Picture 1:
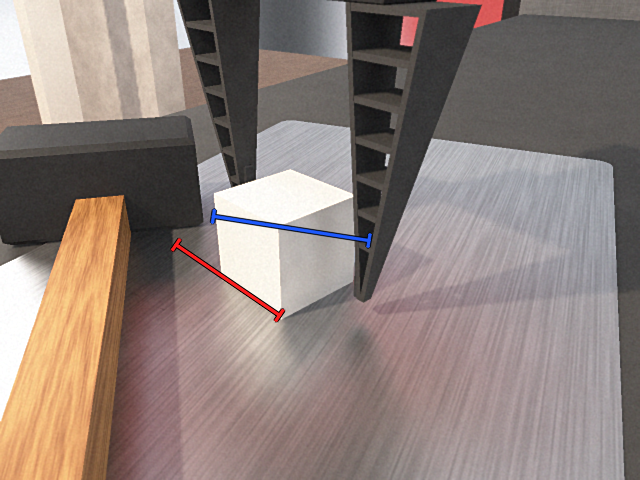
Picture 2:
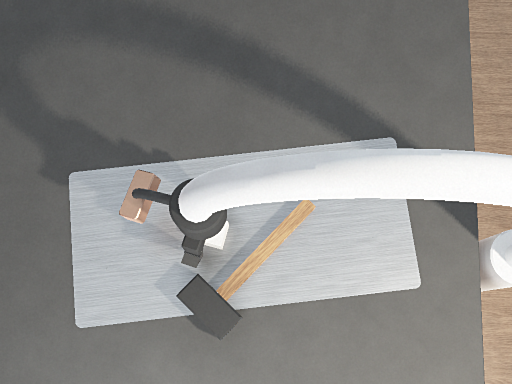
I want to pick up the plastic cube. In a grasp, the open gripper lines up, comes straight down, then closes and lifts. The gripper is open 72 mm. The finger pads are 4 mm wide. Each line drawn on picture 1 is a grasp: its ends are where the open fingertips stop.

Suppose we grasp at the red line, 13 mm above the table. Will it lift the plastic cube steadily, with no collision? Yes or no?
No

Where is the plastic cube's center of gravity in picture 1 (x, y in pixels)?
(286, 239)
